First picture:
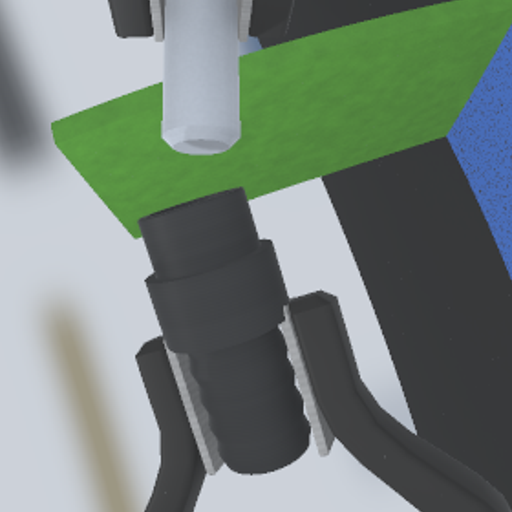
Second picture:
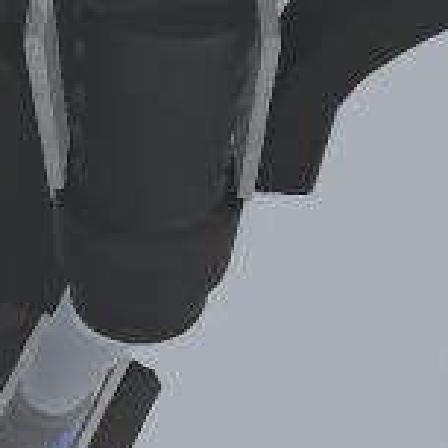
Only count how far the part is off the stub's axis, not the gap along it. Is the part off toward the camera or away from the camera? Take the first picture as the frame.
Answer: toward the camera
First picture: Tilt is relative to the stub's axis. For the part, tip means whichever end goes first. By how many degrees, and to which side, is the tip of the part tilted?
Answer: 18° to the left
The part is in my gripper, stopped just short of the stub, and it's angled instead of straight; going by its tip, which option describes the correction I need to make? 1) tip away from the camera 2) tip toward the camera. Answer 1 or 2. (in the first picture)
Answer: 1
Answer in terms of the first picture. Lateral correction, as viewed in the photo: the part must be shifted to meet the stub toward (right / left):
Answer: Right
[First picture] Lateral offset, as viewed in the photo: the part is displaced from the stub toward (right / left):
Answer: Left
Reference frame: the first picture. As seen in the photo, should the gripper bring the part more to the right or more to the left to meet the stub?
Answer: It should bring it more to the right.
